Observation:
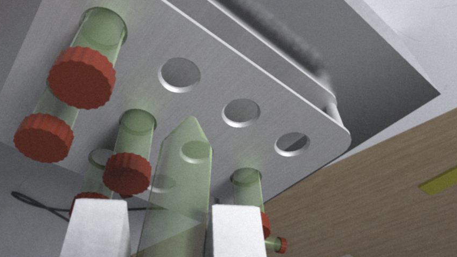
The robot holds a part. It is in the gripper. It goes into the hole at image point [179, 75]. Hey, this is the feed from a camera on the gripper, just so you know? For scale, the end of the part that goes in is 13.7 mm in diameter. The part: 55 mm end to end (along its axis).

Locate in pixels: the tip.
[190, 120]
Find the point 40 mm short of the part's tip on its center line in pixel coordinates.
[171, 247]
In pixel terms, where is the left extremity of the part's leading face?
[184, 119]
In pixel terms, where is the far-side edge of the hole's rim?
[178, 90]
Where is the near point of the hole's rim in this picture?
[180, 59]
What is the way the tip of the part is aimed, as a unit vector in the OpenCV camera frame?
[0.06, -0.69, 0.72]
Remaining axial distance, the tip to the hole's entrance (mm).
34 mm
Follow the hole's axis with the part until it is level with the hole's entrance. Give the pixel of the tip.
[194, 54]
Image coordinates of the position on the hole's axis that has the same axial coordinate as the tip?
[173, 141]
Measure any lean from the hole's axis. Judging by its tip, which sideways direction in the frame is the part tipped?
Right
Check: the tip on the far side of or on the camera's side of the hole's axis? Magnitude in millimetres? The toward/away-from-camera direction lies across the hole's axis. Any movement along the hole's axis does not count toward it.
camera's side, 10 mm
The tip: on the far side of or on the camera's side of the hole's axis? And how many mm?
camera's side, 10 mm
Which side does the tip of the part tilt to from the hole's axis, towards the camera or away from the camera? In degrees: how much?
away, 2°
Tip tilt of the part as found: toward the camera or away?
As found, the tip is tilted 2° away from the camera.
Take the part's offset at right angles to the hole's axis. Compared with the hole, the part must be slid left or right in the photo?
Left
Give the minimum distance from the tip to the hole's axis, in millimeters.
11 mm
